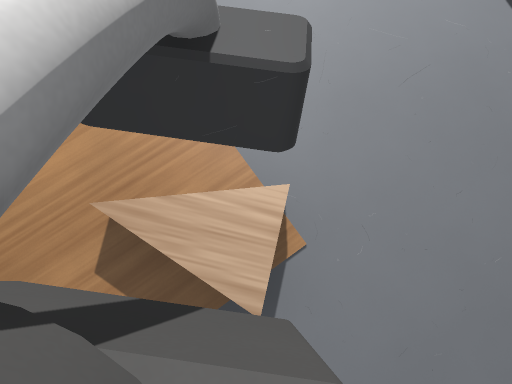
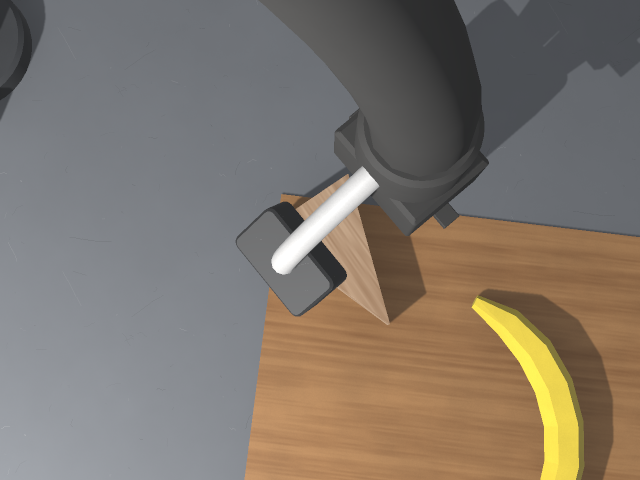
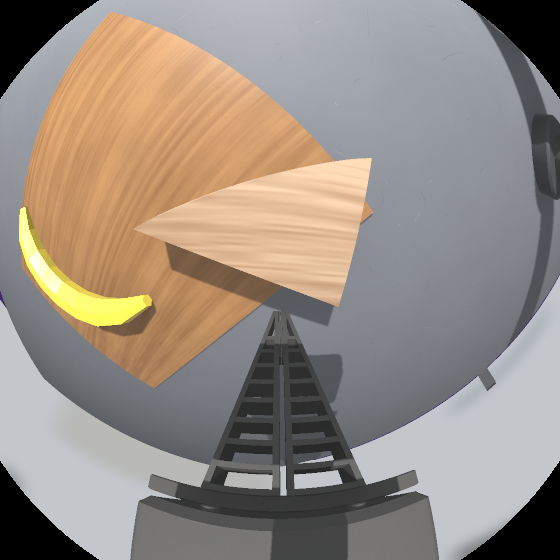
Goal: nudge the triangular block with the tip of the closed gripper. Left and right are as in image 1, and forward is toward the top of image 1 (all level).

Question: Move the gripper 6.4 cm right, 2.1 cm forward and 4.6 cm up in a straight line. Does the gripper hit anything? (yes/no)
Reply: no
